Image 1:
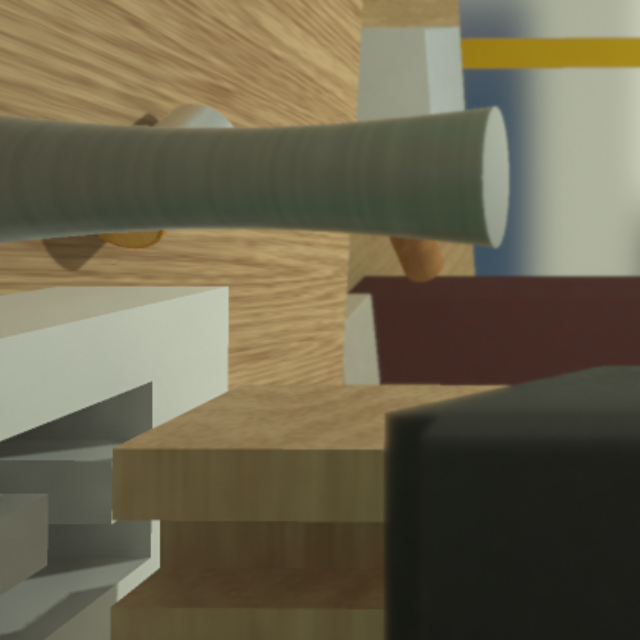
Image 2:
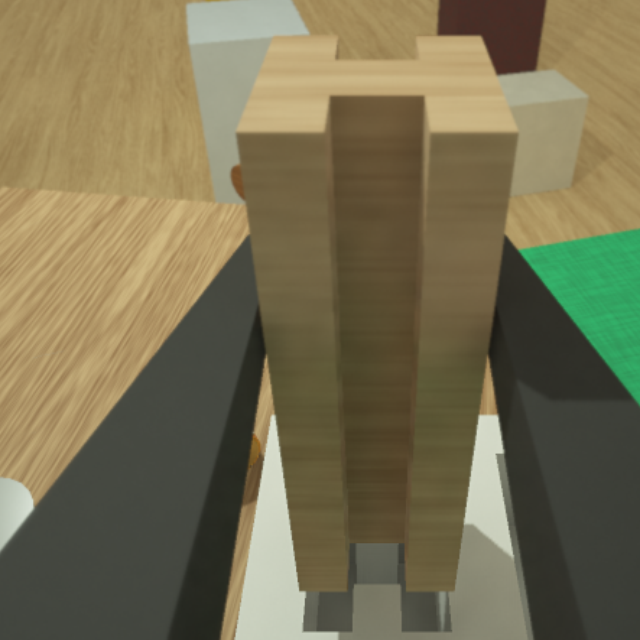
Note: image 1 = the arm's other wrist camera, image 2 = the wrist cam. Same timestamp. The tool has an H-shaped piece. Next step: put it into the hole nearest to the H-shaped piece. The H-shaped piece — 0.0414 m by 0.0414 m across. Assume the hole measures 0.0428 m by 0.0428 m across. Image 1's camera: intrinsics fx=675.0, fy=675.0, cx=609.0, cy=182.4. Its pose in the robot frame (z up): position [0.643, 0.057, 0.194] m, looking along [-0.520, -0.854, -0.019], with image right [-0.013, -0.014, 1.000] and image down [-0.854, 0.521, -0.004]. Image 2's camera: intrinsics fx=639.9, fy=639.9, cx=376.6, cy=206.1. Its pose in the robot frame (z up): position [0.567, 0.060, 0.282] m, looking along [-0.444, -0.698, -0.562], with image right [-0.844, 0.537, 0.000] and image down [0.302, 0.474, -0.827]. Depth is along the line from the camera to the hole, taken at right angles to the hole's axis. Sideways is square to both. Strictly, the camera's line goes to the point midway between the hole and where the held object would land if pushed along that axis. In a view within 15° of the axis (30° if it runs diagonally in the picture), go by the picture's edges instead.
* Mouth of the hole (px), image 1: [81, 509]
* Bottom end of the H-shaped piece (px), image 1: [185, 510]
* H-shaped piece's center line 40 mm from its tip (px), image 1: [372, 511]
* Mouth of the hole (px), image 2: [377, 556]
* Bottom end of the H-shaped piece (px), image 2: [376, 516]
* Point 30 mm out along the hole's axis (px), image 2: [377, 501]
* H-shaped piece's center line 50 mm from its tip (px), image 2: [376, 405]
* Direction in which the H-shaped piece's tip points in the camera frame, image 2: [0.00, 0.83, 0.56]
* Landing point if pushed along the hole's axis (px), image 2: [376, 556]
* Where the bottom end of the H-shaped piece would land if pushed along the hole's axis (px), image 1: [81, 509]

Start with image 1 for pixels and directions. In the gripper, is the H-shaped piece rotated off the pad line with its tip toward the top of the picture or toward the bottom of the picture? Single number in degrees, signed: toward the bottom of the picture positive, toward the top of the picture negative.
0
